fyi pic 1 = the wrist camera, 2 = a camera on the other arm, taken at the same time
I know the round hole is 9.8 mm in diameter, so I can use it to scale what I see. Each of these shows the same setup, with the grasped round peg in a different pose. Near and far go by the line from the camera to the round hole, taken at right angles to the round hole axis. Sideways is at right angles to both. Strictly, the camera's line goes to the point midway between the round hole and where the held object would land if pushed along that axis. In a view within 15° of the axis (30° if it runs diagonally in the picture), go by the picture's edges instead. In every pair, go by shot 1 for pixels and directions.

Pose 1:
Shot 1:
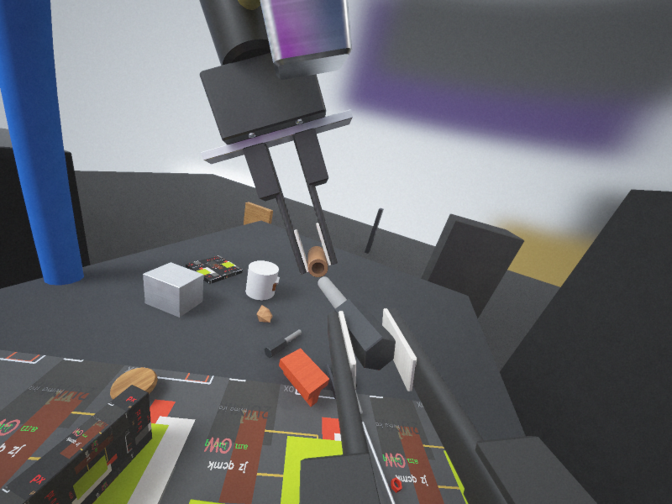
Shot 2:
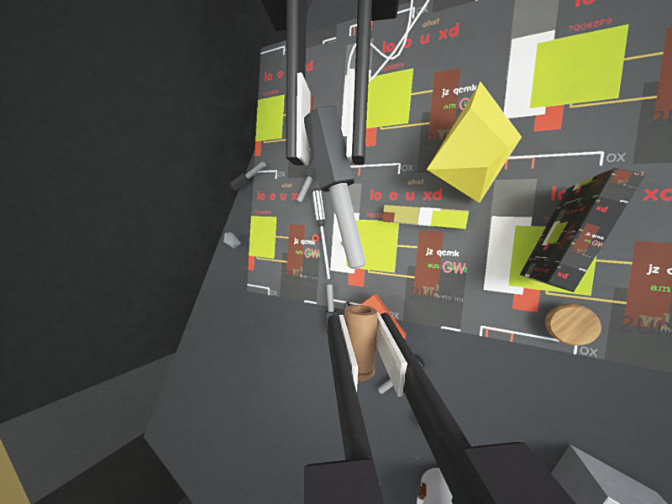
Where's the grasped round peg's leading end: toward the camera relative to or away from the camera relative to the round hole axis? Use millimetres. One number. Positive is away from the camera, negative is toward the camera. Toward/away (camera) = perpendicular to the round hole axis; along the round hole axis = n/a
2.0
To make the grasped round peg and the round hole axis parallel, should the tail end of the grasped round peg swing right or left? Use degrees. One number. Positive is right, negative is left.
-16
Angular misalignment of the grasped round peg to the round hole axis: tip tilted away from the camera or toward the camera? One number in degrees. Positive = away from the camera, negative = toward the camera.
-2
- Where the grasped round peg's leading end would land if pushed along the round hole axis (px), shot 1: x=321, y=270
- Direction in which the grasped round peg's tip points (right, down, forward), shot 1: [-0.36, -0.33, 0.88]

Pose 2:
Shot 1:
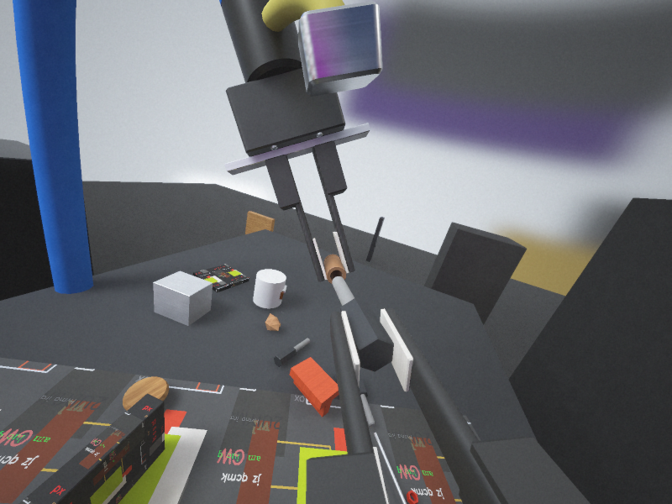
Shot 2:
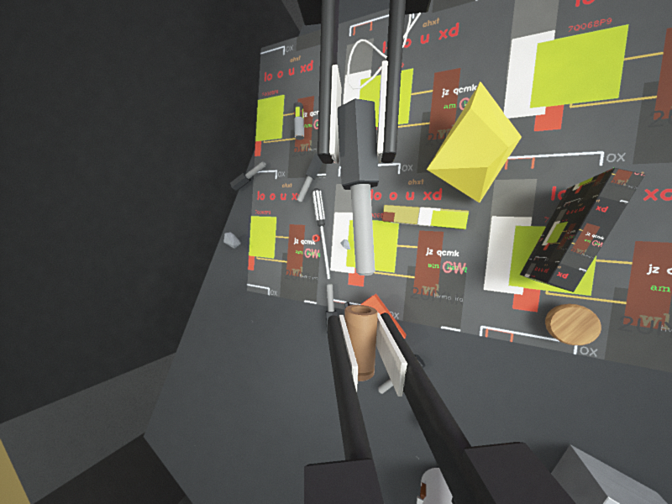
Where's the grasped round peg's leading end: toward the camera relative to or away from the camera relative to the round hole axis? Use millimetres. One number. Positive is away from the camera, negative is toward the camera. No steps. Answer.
-3.8
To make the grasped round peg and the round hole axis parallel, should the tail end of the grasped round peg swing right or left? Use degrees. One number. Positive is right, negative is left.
-5
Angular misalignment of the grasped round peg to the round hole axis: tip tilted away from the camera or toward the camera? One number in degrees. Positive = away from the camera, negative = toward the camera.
-3
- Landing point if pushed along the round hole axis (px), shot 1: x=334, y=271
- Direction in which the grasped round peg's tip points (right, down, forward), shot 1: [-0.18, -0.33, 0.93]

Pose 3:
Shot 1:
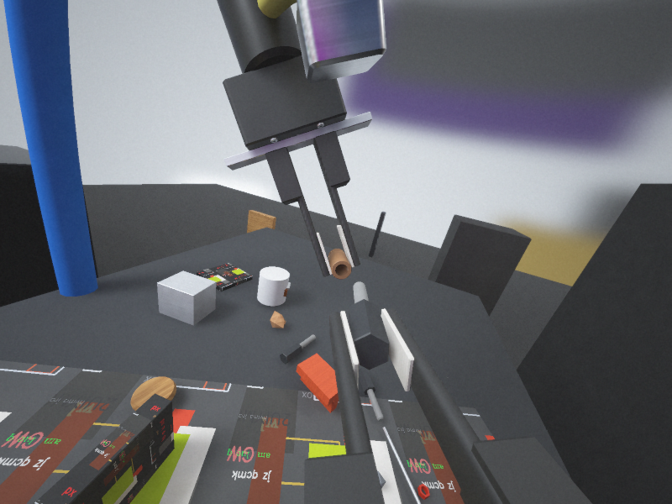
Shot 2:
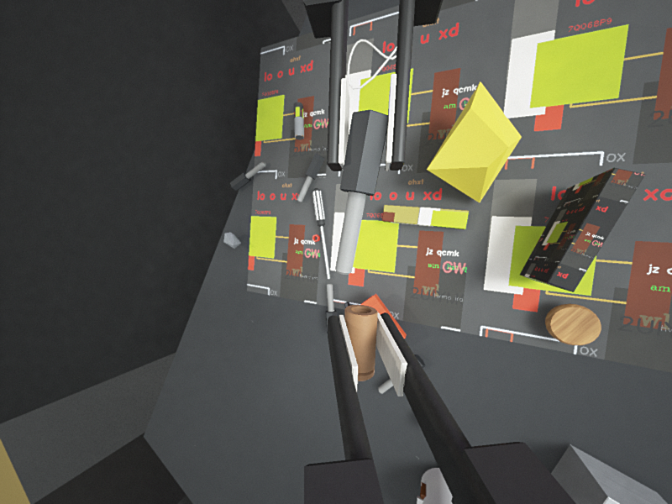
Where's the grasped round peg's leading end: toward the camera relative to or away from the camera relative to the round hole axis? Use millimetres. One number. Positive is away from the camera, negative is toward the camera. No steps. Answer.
10.0
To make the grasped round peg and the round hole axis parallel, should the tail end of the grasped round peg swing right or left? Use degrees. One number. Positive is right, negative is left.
6
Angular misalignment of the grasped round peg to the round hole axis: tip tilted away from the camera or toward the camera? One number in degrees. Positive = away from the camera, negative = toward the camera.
7
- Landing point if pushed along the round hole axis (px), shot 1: x=354, y=277
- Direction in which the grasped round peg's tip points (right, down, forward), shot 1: [0.07, -0.24, 0.97]

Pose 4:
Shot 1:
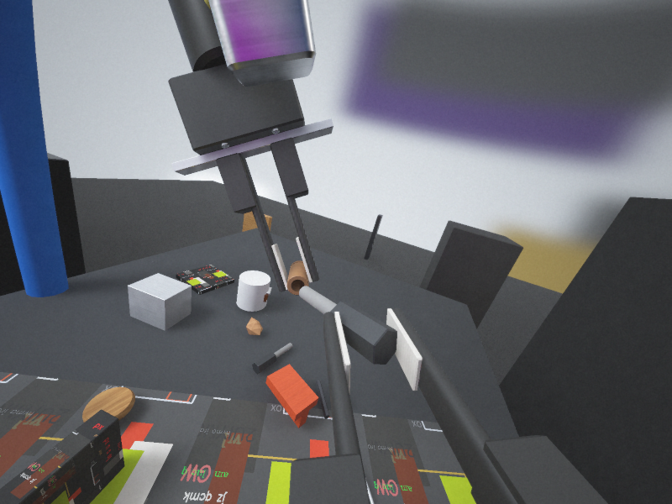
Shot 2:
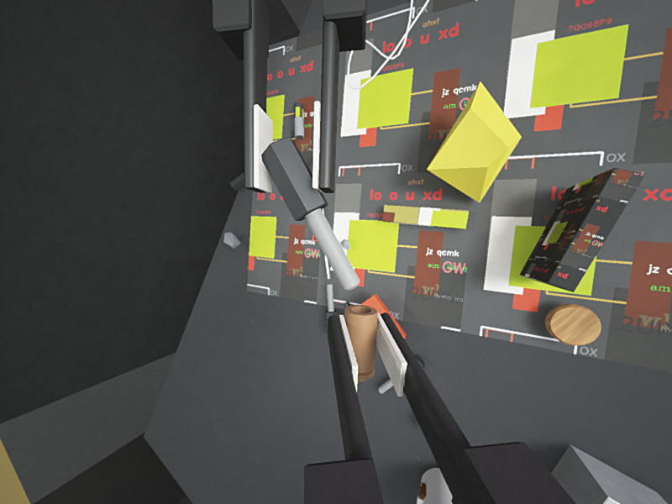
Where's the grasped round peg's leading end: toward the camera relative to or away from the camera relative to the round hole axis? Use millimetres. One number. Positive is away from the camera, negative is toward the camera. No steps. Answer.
-1.3
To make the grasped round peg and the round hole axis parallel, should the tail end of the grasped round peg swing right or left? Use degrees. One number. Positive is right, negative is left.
-30
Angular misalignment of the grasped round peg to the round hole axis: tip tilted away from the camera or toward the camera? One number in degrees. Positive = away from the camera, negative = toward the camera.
7
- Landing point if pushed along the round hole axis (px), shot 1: x=303, y=284
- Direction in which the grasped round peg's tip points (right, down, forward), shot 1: [-0.57, -0.21, 0.79]

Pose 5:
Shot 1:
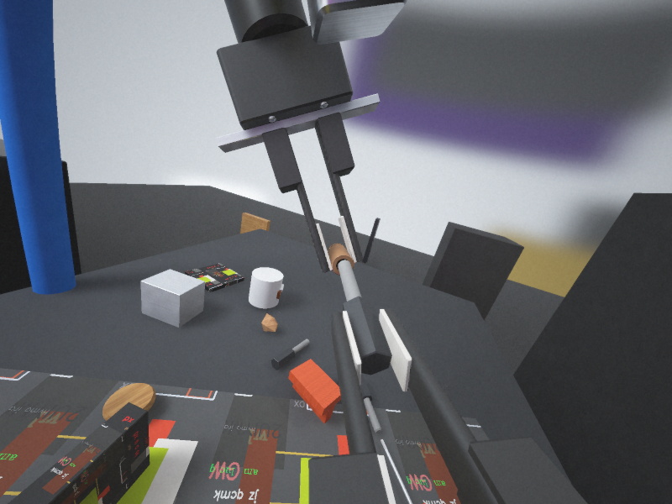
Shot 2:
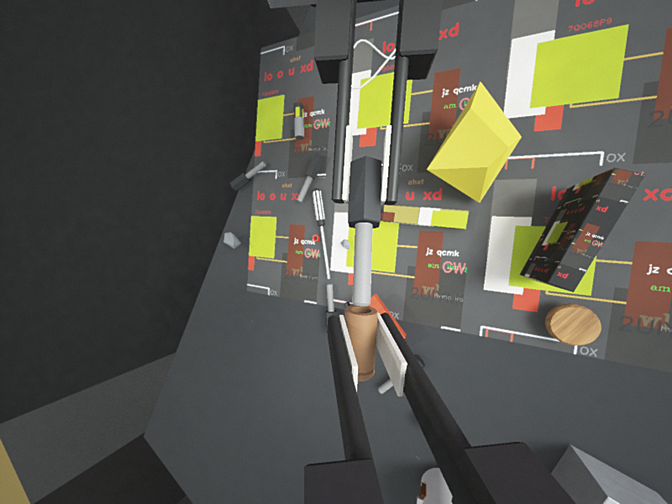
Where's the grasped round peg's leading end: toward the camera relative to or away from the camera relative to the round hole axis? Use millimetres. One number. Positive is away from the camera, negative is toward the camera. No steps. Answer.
-1.6
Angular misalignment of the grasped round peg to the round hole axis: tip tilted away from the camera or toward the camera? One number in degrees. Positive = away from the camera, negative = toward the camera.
-16
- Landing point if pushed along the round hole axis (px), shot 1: x=343, y=263
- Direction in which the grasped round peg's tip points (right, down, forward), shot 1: [-0.12, -0.56, 0.82]
